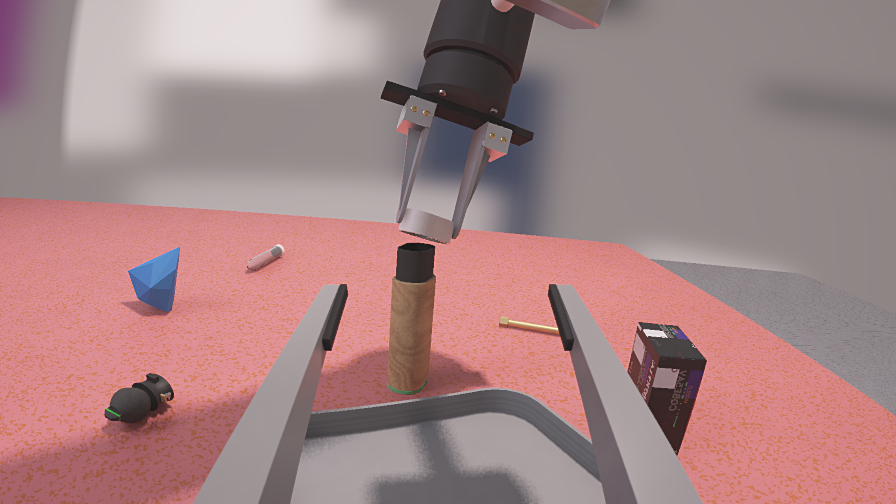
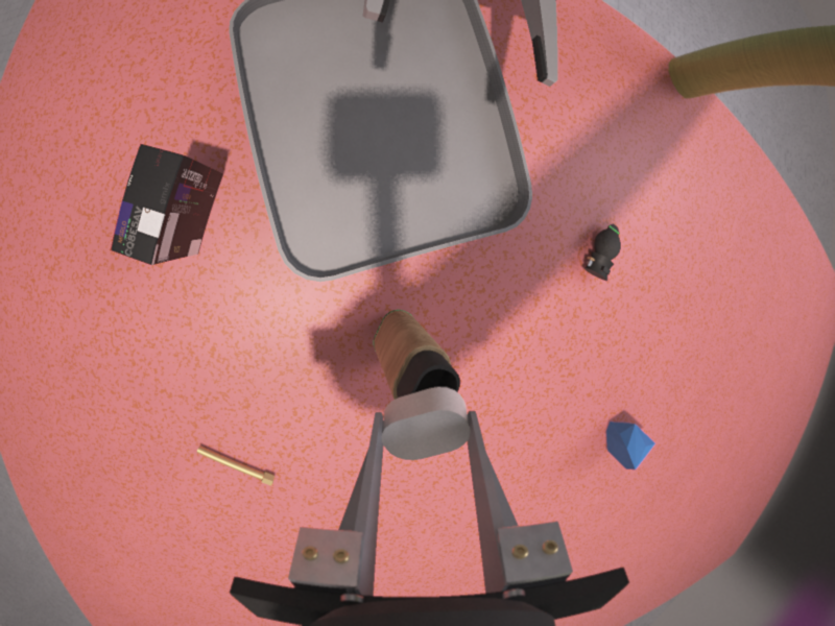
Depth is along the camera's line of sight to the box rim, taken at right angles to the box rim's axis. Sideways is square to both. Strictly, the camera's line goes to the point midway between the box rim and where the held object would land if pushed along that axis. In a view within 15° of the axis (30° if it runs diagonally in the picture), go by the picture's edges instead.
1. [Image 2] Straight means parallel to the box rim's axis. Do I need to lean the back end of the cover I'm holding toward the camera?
Yes.
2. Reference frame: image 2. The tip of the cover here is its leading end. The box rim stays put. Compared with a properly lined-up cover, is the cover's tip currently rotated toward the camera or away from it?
The tip is rotated 6° toward the camera.
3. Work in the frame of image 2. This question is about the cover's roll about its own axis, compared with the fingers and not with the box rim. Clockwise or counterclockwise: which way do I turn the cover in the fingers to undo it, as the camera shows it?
clockwise
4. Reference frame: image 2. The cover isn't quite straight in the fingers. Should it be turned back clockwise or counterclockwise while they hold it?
It should be turned back clockwise, 20 degrees.
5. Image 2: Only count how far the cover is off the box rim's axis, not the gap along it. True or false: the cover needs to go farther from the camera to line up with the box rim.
False
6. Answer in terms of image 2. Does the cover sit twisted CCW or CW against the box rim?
It sits twisted 41° CW.
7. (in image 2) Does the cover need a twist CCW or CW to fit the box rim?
It needs a 41° twist CCW.
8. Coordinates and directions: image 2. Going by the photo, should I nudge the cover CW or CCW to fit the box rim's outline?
Nudge it 41° CCW.
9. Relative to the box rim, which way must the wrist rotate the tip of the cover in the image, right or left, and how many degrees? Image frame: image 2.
Left, 17 degrees
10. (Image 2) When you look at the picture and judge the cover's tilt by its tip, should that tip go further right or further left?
The tip should go further left.
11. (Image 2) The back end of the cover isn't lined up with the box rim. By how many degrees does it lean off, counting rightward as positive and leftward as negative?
-17°
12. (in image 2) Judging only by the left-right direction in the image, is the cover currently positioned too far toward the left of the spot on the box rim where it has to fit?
Yes
